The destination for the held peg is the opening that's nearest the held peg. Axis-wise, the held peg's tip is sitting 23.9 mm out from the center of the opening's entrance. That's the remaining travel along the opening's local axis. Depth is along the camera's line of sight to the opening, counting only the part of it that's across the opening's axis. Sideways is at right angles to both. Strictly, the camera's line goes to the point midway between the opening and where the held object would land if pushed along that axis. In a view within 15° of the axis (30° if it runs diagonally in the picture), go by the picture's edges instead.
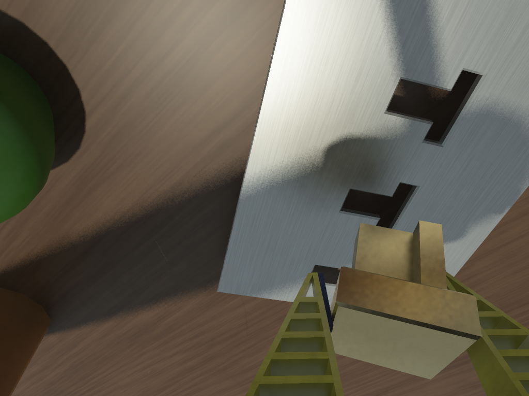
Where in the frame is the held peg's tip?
[392, 238]
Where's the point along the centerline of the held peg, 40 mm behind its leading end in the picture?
[389, 324]
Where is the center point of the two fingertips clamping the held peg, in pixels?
[376, 275]
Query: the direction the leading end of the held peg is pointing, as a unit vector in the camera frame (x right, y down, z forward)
[0.27, -0.71, 0.65]
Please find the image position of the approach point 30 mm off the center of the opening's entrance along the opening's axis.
[393, 248]
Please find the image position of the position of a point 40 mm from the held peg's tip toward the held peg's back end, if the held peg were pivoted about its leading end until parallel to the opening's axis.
[429, 317]
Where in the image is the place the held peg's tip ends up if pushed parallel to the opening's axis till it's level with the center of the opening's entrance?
[377, 206]
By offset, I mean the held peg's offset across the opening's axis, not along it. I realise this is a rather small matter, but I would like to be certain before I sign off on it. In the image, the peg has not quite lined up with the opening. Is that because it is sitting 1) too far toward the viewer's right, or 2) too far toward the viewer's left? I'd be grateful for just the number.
1
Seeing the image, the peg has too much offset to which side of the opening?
The right
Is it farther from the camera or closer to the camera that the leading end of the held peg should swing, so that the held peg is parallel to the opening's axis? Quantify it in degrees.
Farther, 2 deg
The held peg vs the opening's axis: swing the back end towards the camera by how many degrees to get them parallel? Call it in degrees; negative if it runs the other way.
+2
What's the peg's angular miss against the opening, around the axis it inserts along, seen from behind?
13 degrees counterclockwise
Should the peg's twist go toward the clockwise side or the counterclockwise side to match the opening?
clockwise
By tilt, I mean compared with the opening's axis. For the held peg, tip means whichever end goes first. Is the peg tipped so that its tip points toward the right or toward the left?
Its tip points toward the right.
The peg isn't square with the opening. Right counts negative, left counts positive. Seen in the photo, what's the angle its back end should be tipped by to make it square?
-20°
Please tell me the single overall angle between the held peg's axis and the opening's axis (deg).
20 deg
